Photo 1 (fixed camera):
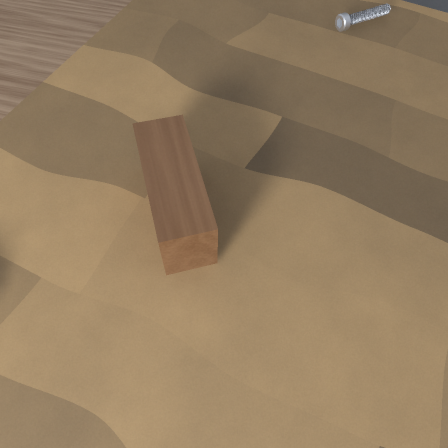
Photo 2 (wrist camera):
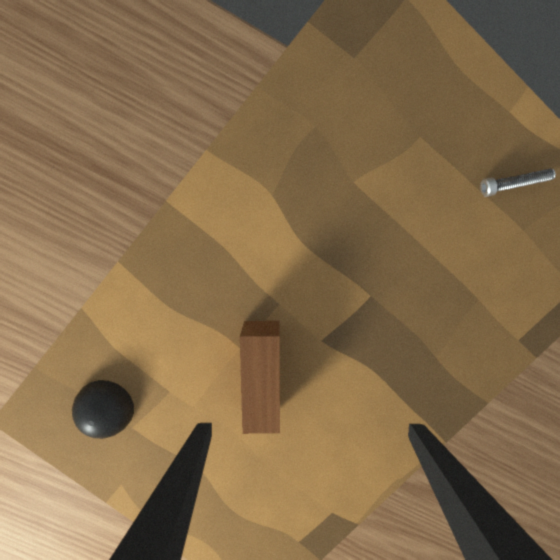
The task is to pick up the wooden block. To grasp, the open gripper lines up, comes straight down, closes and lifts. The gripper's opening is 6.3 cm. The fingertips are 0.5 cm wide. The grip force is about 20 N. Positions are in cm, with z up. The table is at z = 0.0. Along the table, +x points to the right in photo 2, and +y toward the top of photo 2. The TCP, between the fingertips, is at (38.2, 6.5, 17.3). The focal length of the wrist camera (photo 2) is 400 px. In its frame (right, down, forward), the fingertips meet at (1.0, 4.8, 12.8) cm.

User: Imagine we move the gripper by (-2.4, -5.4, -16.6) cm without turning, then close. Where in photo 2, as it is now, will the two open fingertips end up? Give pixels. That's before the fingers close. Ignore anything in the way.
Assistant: (219, 367) and (302, 368)

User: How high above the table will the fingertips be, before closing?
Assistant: 0.7 cm

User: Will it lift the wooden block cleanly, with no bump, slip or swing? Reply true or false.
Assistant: true
